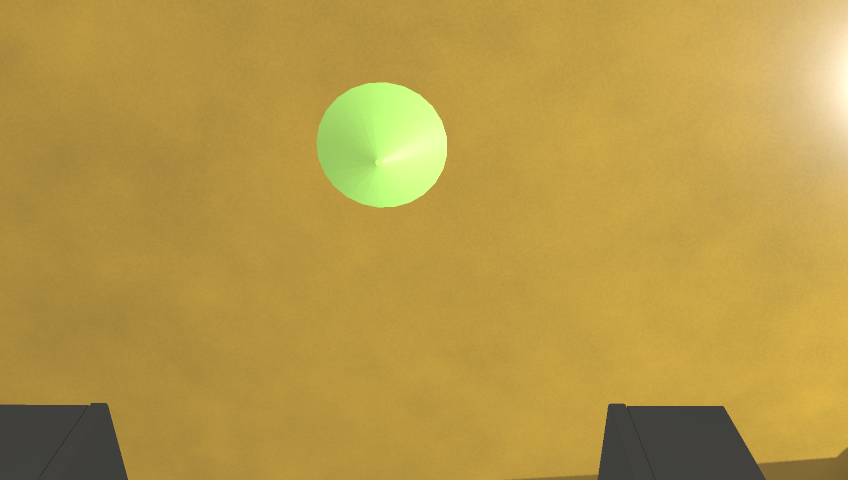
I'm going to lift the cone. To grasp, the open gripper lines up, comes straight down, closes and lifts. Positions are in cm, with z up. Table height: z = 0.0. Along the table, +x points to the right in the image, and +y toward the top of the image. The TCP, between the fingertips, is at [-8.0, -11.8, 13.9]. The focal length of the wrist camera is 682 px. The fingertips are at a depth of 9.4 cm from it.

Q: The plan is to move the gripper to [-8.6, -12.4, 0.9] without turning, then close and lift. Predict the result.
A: It slips out of the fingers as they lift.

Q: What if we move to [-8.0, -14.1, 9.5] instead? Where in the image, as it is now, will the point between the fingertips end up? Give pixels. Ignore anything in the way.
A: [385, 393]
